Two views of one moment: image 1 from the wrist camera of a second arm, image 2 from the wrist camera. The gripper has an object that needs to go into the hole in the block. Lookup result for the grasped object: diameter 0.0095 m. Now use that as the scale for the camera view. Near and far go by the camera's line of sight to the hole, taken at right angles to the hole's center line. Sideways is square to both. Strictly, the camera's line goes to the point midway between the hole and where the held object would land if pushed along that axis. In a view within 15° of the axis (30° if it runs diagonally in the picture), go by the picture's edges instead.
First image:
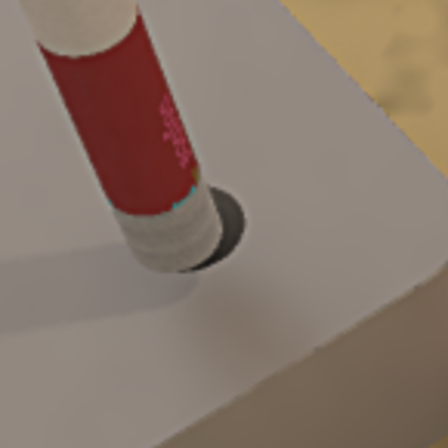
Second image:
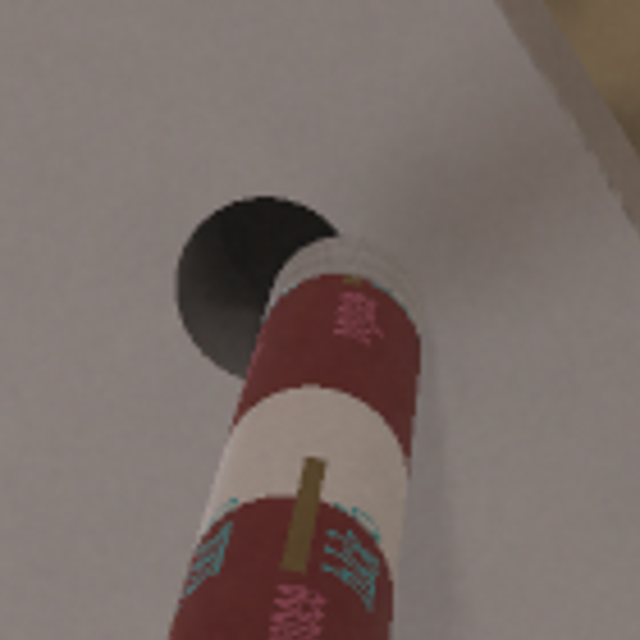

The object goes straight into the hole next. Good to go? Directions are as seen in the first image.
No. Shift the object 1.5 mm to the right and 5.1 mm away from the viewer. Then push it straight in.
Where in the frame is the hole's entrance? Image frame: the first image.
x=189, y=228
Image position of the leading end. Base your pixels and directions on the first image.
x=177, y=240
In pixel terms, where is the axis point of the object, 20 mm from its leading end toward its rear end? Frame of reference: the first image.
x=129, y=125
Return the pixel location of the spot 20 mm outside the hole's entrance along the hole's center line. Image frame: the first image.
x=149, y=111
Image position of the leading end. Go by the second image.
x=348, y=310
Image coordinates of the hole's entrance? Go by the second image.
x=268, y=291
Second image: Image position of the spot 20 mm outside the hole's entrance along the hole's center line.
x=235, y=361
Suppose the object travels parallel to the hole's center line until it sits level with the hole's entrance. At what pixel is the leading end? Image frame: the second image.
x=354, y=293
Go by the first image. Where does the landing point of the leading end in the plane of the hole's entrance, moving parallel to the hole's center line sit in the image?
x=187, y=268
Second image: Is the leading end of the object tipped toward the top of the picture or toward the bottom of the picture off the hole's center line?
Up
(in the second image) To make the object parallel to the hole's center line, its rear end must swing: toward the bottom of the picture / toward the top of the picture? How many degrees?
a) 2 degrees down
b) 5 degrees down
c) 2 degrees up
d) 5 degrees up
c
